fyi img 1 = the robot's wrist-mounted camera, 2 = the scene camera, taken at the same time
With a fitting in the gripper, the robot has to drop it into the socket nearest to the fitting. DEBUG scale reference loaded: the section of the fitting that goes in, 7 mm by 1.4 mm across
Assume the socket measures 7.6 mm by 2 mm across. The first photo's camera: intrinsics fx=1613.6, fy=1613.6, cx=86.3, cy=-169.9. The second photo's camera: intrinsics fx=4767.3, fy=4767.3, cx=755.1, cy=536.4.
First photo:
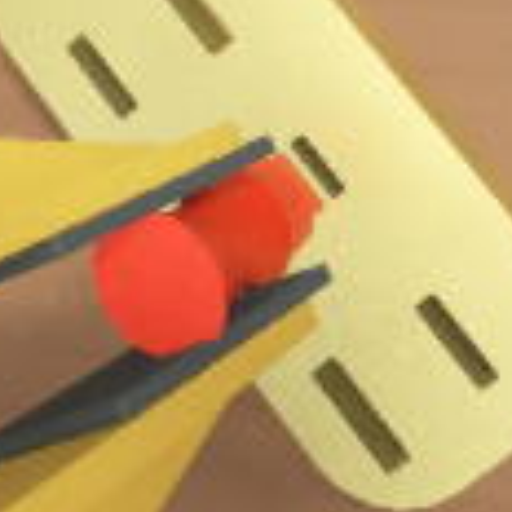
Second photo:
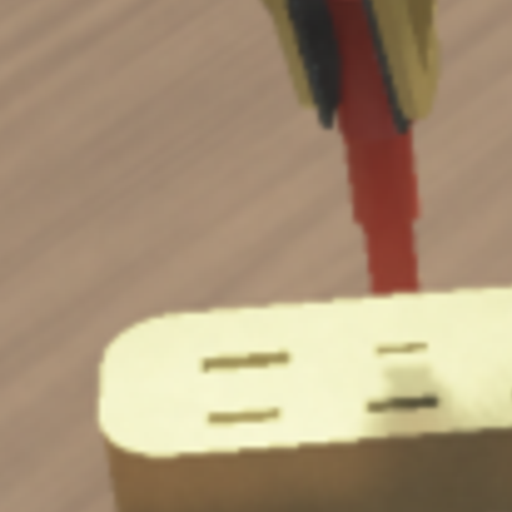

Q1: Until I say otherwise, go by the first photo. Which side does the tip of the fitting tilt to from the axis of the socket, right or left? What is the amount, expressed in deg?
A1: Left, 0.3°
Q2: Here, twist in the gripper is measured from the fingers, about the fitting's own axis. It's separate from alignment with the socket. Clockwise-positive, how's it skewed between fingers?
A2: -15.5°
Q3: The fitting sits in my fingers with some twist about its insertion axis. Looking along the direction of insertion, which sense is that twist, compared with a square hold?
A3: Counterclockwise
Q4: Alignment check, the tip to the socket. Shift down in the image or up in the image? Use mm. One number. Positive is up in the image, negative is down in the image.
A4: 0.3
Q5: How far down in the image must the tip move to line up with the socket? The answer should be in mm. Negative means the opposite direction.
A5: -0.3
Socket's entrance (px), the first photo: (317, 166)
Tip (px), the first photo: (300, 181)
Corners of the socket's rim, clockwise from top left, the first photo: (288, 144), (302, 132), (347, 189), (333, 200)
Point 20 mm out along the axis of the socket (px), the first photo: (280, 191)
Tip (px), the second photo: (395, 291)
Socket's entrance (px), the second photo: (401, 348)
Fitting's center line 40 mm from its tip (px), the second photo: (369, 61)
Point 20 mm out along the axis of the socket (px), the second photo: (386, 237)
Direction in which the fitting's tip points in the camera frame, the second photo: [0.04, 0.77, 0.64]
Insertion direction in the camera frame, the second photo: [0.05, 0.77, 0.64]
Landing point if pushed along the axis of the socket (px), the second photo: (403, 348)
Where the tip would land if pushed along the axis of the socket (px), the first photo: (318, 169)
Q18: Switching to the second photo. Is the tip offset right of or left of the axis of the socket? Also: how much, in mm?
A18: Right, 0.3 mm
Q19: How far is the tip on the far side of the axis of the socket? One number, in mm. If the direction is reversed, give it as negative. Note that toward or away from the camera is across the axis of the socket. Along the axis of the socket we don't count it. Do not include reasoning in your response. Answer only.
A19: -0.1
